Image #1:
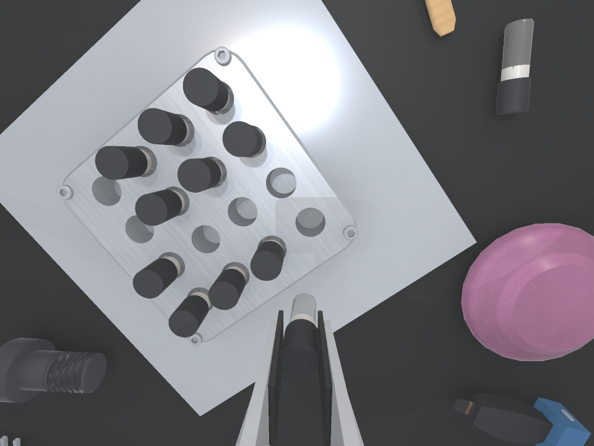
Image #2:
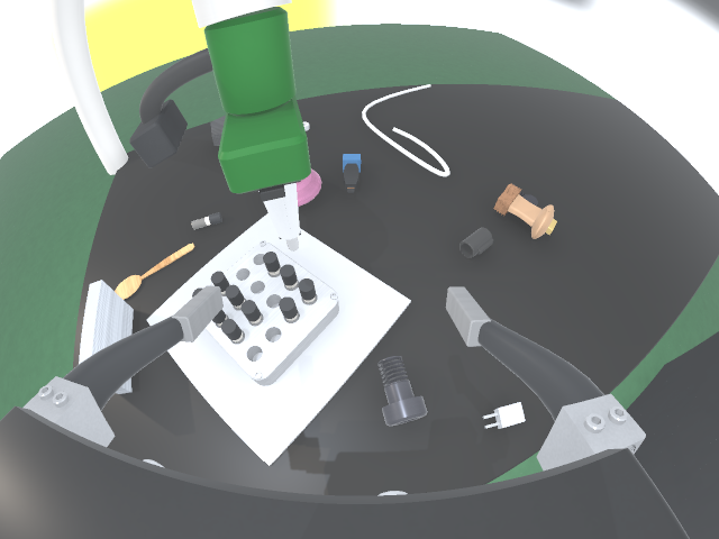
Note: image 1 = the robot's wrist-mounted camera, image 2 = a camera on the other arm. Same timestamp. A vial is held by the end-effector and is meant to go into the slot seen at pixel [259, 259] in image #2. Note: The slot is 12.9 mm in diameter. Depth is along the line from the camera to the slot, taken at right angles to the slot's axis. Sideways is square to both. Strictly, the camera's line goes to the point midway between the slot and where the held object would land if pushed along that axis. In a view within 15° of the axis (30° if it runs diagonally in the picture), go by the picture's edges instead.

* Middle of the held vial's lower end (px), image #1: (304, 302)
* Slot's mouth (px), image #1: (310, 222)
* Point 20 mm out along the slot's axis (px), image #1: (310, 234)
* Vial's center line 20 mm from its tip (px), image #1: (302, 329)
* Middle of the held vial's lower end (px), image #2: (293, 246)
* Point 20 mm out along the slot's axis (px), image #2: (254, 245)
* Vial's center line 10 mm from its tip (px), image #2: (291, 239)
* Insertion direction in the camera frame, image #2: [-0.01, 0.57, 0.82]
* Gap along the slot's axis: 9.6 mm
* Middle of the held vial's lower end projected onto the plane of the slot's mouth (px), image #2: (295, 253)
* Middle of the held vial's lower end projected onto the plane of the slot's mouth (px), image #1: (304, 292)
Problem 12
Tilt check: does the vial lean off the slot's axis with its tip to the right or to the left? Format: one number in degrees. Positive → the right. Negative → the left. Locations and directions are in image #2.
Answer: -1
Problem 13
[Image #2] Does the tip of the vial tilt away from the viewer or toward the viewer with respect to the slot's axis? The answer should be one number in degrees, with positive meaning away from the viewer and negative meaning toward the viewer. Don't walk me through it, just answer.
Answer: 2
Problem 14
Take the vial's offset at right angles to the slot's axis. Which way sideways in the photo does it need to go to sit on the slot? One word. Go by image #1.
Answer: right
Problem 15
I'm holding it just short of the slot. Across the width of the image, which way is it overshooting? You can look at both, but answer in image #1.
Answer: To the left.
